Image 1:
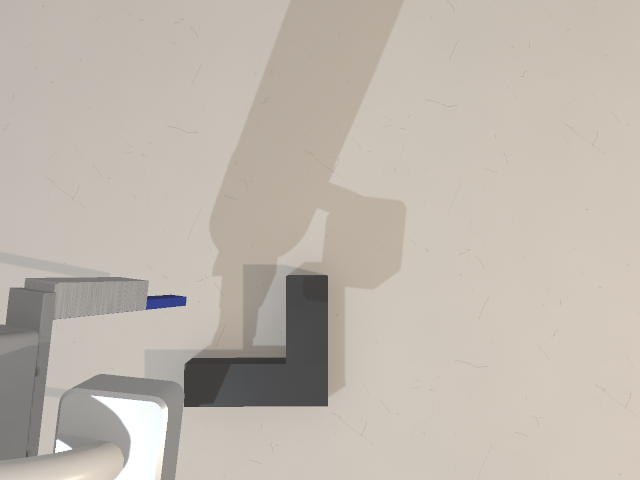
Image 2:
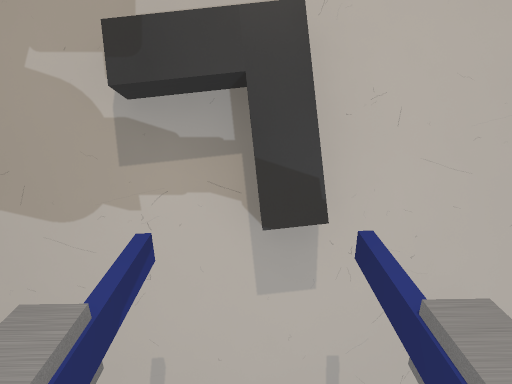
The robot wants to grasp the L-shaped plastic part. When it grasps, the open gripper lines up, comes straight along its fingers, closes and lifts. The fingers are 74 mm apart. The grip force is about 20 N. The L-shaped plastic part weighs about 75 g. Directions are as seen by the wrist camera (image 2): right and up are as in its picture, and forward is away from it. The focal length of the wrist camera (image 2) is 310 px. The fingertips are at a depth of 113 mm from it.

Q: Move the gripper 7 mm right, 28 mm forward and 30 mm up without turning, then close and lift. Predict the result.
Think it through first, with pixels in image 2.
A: Open fingertips: (190, 169) and (351, 167)
Their height above the table: 7 mm
Way in: clear.
The fingers overlap it by 16 mm from their tips.
Width at the pads: 27 mm
Once gripped, the pads press on it head-on.
Weight: about 75 g
Center of mass: (242, 95)
The pads can hold that.
Answer: It's held firmly, and lifts cleanly.
